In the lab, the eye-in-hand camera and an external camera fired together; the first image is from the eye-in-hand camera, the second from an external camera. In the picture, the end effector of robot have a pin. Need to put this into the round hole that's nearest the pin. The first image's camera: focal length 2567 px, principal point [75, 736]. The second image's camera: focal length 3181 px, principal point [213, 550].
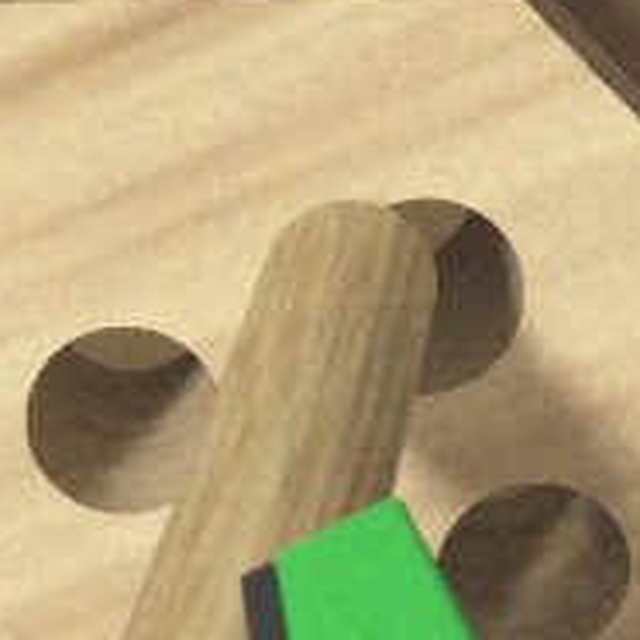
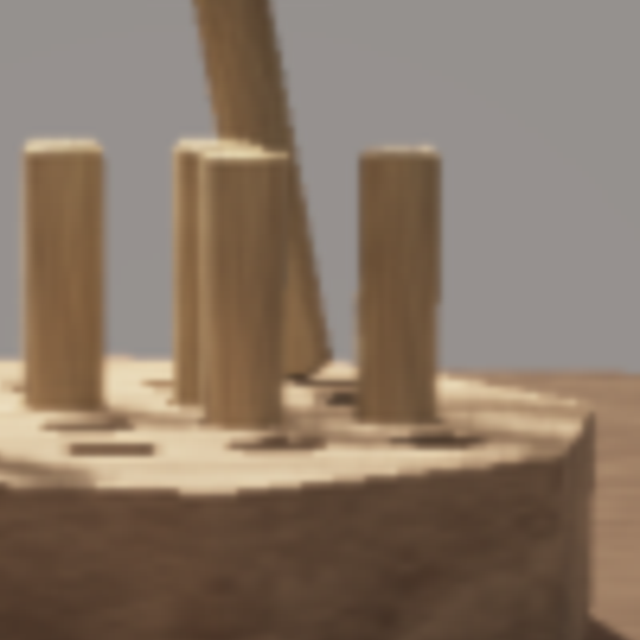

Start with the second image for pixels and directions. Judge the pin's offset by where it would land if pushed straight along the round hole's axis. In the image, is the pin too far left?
Yes
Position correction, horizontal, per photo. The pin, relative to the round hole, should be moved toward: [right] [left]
Right
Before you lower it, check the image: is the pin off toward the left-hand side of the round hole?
Yes
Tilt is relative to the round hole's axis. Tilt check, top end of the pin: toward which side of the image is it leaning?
Left
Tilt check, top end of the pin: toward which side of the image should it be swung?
Right
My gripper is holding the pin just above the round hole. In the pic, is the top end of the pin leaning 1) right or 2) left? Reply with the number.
2
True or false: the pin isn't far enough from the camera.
False
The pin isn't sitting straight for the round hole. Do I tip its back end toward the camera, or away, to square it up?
Away
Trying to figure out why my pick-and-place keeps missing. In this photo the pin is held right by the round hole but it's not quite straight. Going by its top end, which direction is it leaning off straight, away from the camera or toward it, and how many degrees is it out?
Toward the camera, 3°
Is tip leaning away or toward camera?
away
